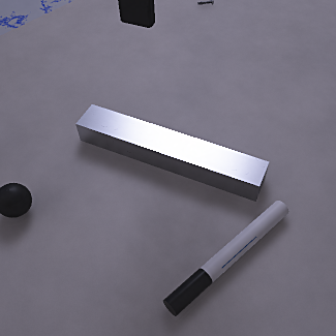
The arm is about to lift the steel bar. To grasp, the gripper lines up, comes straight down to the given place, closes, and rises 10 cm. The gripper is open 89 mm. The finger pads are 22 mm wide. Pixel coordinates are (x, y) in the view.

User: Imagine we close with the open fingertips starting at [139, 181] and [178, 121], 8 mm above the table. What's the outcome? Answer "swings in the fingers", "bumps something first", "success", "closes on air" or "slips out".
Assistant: success
